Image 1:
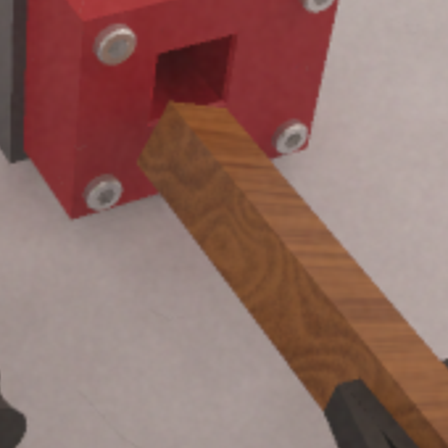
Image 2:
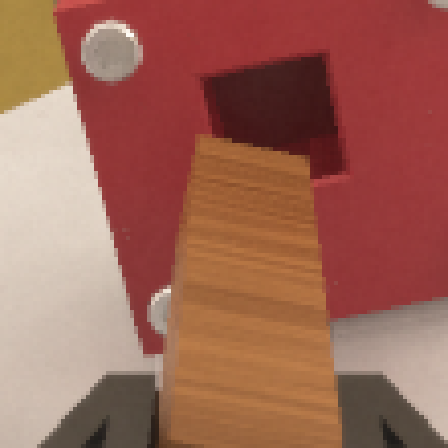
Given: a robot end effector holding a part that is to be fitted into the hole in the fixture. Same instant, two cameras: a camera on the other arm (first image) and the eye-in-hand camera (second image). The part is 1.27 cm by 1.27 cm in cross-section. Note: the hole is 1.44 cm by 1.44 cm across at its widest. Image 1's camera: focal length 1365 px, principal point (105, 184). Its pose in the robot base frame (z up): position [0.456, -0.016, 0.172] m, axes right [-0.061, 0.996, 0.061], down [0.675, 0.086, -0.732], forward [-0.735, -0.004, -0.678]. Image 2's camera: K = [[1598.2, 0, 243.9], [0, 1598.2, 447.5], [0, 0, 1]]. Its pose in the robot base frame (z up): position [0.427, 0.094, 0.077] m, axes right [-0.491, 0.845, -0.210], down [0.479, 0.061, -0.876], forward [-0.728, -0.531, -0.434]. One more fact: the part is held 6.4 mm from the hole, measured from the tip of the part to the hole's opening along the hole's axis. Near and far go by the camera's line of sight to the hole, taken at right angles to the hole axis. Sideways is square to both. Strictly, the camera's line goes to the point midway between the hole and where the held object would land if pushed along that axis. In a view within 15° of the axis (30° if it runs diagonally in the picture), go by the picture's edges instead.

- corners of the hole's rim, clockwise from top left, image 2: (200, 81), (323, 54), (346, 174), (227, 199)
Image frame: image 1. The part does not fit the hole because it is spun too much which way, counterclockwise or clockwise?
clockwise
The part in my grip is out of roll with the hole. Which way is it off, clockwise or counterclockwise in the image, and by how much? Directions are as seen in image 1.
Clockwise, by 24°.
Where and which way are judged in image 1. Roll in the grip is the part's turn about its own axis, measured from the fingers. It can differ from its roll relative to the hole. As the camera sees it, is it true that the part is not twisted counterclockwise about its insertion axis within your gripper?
Yes
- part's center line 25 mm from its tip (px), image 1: (258, 231)
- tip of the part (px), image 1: (181, 135)
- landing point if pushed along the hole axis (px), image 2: (241, 182)
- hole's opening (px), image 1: (192, 80)
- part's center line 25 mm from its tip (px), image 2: (241, 274)
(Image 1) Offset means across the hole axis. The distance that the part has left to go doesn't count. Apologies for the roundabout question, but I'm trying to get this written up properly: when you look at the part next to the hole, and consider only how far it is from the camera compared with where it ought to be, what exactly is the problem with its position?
It's too far from the camera
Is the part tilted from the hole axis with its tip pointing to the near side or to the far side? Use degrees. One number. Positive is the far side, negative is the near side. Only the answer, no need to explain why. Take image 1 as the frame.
0
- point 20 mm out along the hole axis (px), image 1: (253, 152)
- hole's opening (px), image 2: (274, 128)
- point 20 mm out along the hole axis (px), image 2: (277, 178)
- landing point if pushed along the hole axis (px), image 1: (163, 112)
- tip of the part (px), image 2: (241, 198)
